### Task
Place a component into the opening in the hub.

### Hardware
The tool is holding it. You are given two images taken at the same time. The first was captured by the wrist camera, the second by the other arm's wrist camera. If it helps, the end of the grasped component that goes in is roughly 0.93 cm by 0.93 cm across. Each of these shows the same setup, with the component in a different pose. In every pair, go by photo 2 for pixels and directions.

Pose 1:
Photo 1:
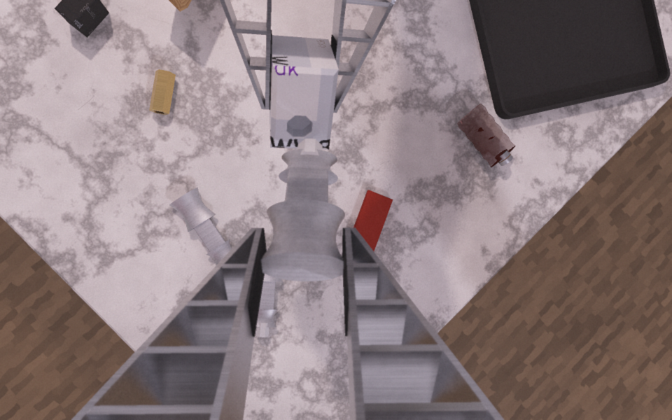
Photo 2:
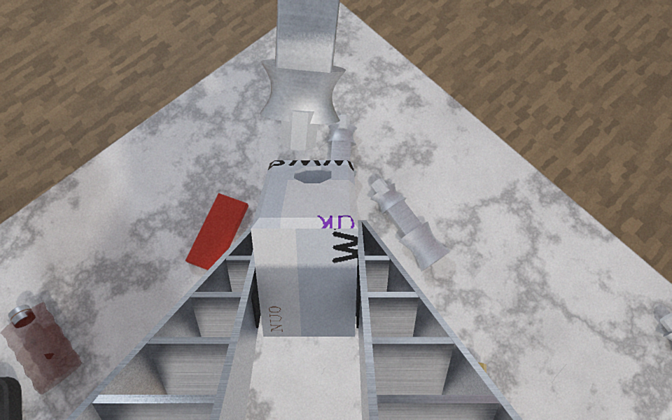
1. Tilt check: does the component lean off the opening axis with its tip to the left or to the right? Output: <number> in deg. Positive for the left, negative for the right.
6

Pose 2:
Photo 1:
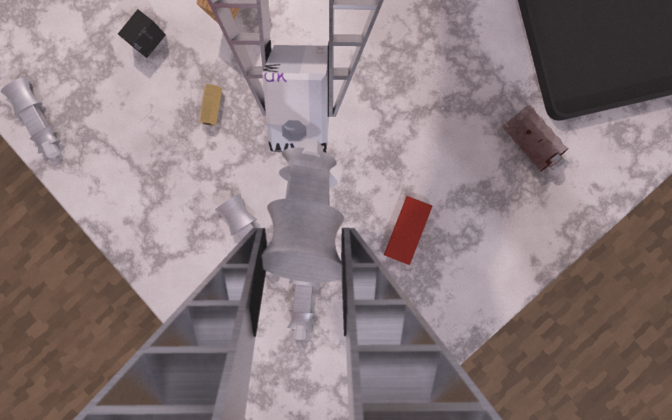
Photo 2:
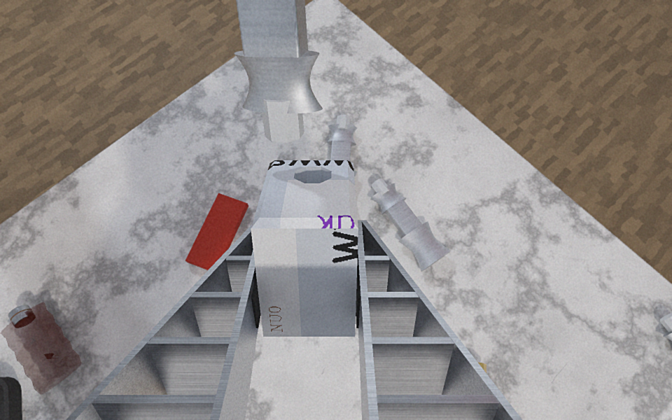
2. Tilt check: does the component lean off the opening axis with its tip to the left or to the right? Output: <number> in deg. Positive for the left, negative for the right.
-2
